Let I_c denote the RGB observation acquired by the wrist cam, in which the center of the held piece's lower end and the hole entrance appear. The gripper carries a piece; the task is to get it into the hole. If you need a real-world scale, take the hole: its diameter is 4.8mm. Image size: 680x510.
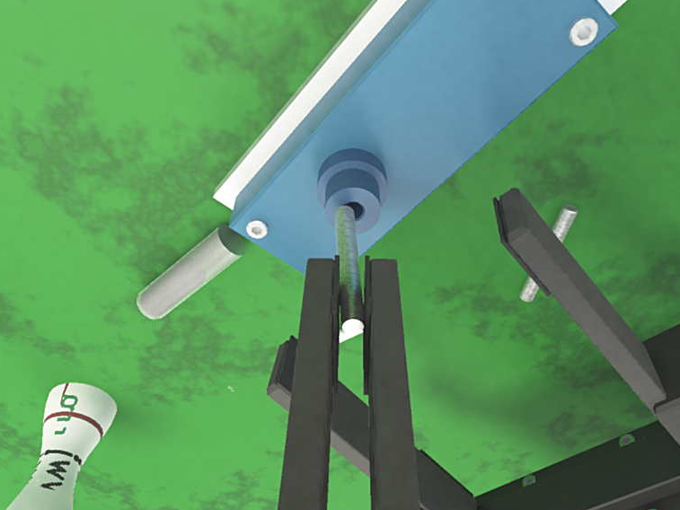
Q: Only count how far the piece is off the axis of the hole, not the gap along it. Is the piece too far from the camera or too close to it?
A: Too close to the camera, by 1.1 mm.
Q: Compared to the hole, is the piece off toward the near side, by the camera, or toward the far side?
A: Toward the near side, 1.1 mm.
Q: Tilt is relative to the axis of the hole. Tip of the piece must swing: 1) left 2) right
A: 2
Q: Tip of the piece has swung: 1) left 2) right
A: 1
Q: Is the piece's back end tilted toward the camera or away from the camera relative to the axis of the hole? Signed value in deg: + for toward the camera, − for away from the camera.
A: -1
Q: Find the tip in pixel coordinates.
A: (344, 213)
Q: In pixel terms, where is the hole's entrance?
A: (352, 211)
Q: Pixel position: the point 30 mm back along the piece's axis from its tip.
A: (351, 304)
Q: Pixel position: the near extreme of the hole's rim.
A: (352, 202)
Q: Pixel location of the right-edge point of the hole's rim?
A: (363, 211)
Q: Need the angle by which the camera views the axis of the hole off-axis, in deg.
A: 35°
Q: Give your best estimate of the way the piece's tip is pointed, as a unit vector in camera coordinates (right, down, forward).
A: [-0.04, -0.68, 0.73]
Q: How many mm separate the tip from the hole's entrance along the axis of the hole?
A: 2.0 mm
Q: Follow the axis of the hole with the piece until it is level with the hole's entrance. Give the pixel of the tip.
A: (344, 208)
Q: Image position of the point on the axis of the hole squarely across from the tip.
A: (352, 216)
